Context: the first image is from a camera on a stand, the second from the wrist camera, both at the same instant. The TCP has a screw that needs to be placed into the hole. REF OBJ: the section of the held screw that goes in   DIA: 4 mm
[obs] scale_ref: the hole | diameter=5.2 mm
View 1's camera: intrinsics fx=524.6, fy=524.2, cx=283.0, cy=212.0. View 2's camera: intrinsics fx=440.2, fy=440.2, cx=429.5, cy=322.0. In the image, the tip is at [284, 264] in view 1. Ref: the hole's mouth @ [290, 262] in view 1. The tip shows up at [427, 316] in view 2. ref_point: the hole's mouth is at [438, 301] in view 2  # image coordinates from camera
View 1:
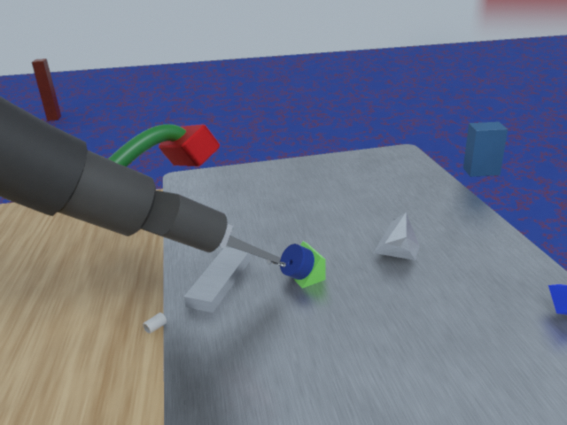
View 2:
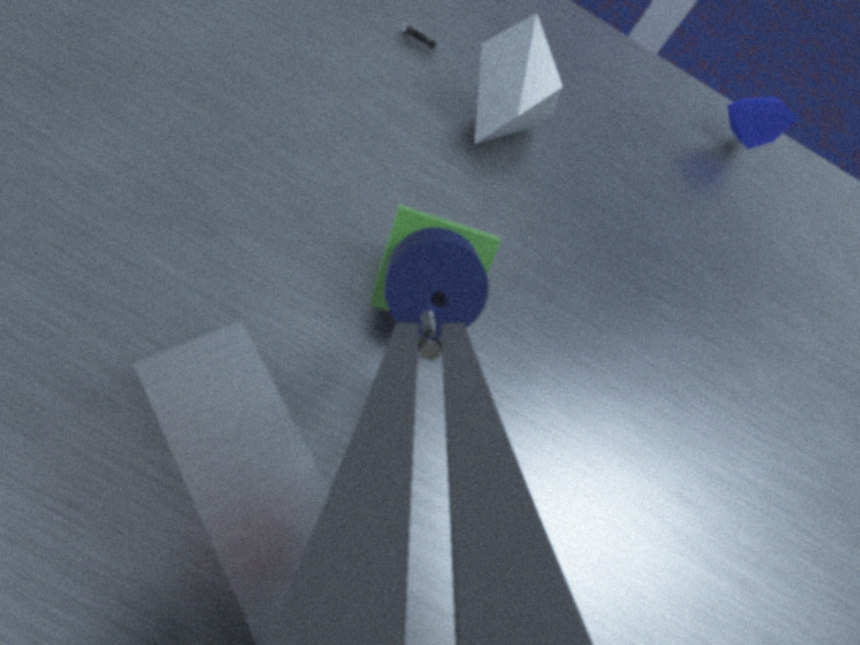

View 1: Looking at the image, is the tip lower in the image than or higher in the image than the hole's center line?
Lower
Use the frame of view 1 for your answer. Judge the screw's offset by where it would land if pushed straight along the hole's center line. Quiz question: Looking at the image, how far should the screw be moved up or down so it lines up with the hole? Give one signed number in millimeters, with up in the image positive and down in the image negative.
+4 mm
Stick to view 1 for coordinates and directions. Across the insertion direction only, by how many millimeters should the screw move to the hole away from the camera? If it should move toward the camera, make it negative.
-3 mm
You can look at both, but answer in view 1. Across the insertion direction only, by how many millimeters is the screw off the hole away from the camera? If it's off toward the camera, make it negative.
+3 mm
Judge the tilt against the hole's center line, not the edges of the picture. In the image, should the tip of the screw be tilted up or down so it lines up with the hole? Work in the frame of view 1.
down
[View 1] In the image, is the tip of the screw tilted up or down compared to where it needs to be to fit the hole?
up
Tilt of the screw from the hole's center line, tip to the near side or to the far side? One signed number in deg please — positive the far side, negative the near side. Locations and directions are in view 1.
0.0
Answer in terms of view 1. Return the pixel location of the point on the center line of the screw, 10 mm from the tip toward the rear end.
[276, 262]
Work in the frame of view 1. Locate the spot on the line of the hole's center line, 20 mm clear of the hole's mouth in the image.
[275, 256]
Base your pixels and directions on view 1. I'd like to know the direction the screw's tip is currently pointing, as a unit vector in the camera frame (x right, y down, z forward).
[0.74, 0.27, 0.61]
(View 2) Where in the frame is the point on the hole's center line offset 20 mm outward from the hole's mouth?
[443, 330]
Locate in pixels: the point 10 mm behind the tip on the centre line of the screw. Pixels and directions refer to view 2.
[429, 333]
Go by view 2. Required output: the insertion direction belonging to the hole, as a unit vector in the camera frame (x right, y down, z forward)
[-0.05, -0.44, 0.90]
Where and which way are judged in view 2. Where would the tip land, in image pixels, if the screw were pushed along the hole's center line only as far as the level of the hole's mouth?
[427, 312]
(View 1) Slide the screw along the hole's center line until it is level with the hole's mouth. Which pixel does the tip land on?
[286, 265]
